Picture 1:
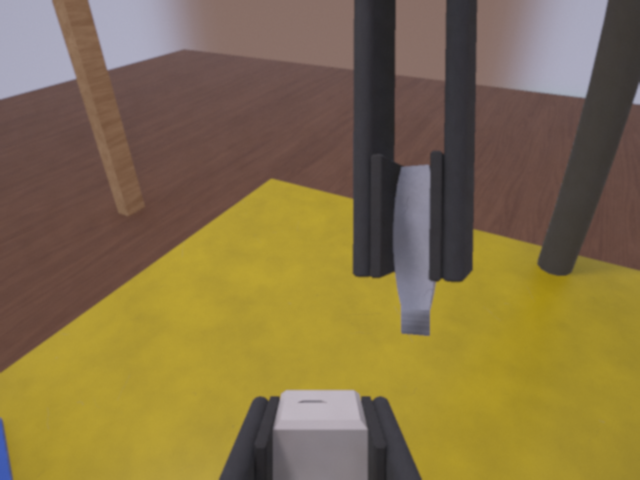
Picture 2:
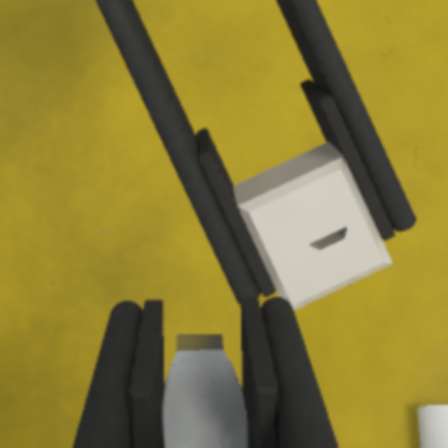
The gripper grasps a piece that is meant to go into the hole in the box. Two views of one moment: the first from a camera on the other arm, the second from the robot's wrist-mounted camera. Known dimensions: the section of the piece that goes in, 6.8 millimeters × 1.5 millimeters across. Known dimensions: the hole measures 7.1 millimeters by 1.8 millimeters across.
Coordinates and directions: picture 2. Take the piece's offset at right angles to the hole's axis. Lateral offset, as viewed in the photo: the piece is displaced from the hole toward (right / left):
Left

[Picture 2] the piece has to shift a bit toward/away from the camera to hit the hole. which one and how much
toward, 3.4 mm

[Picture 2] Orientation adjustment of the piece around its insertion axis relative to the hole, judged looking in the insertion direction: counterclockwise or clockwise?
counterclockwise
